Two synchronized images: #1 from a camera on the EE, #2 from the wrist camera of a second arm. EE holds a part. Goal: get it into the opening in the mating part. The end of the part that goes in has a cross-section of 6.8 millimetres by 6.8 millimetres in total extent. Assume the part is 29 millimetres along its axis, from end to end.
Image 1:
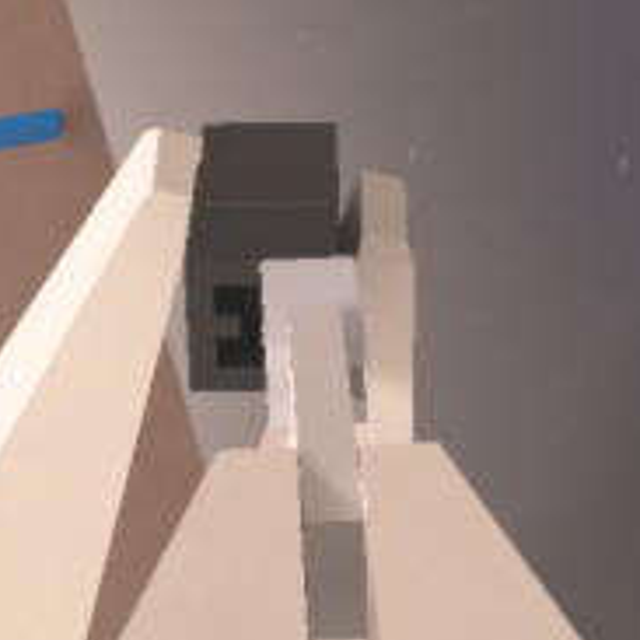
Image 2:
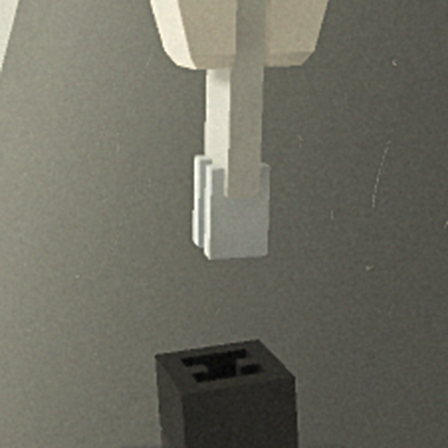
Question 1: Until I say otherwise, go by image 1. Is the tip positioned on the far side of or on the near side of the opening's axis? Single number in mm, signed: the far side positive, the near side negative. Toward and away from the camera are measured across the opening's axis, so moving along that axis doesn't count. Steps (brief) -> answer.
Image 1: tip at (308, 296), opening at (262, 326)
Image 2: tip at (229, 249), opening at (222, 365)
Let g be the gap along the axis, d the offset away from image 1's camera, and s the offset to the right in image 1
s ≈ 3.4 mm
In image 1 it looks -2.4 mm out along the axis: 0.54 g + 0.84 d - 0.02 s = -2.4
In image 2 it looks 12.9 mm out along the axis: 0.93 g - 0.35 d + 0.07 s = 12.9
Solving: g = 10.1 mm, d = -9.3 mm
Final answer: -9.3

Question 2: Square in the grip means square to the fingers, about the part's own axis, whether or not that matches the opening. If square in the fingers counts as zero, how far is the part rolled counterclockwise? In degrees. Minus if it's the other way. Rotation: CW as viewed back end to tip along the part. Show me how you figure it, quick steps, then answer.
Across its tip, its midline runs from (262, 298) to (354, 293)
Square in the fingers, that would run from (262, 298) to (354, 293)
So it's rolled about 0°
Final answer: 0

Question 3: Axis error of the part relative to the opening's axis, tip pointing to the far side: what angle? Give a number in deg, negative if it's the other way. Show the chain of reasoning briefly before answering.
If it were straight, the part would be seen about 32° from end-on
It's seen about 35° from end-on
Its back end leans 35 - 32 = 3° to the far side, so its tip points to the near side
Final answer: -3
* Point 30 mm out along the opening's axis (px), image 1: (244, 582)
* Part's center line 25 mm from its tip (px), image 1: (331, 534)
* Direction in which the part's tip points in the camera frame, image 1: [-0.03, -0.37, 0.93]
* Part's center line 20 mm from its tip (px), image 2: (234, 75)
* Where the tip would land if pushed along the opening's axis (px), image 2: (234, 333)
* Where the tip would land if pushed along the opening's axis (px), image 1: (310, 226)

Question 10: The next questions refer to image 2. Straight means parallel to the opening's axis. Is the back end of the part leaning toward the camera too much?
Yes
